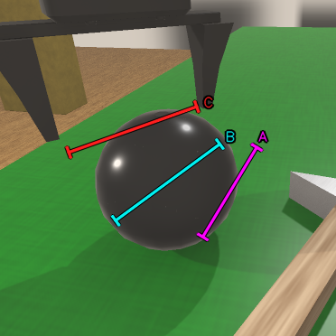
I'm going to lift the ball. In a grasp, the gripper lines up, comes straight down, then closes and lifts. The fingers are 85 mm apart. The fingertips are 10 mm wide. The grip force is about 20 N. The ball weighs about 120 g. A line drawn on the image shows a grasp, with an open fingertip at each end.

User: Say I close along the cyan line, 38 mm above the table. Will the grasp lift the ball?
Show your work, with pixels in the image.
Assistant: Open fingertips: (115, 220) and (219, 144)
Way in: clear.
The fingers overlap it by 35 mm from their tips.
Width at the pads: 72 mm
Once gripped, the pads press on it about 10° from head-on.
Weight: about 120 g
Center of mass: (169, 178), 4 mm horizontally from the middle of where it's gripped
The pads can hold that.
Answer: Yes.
